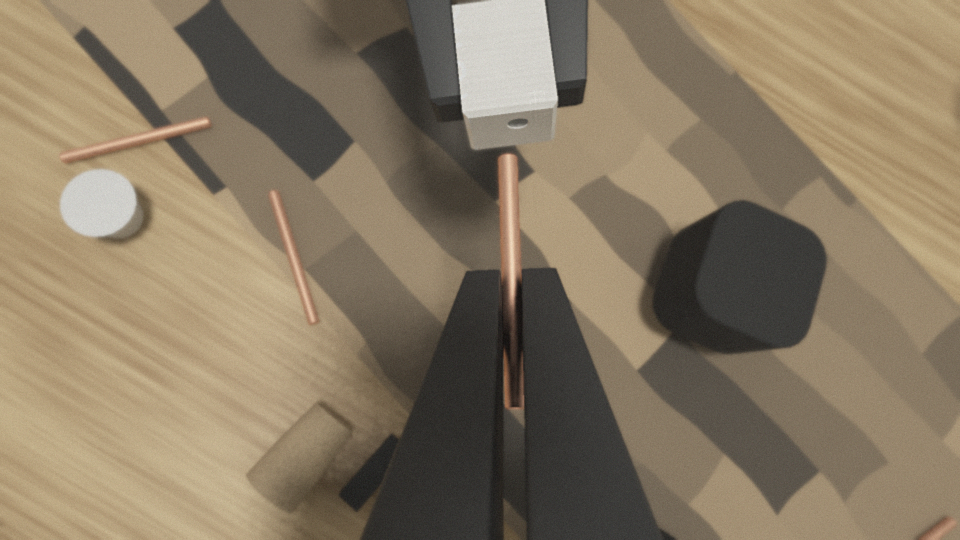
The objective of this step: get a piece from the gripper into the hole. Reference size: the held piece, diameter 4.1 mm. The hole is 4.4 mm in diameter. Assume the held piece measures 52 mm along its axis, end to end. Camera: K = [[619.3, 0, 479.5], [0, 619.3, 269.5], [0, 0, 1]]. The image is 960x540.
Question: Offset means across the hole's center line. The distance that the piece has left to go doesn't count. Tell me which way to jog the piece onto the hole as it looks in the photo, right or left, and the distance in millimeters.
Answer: Right, 3.0 millimeters

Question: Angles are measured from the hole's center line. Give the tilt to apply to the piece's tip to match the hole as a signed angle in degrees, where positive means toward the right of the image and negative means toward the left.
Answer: -4°
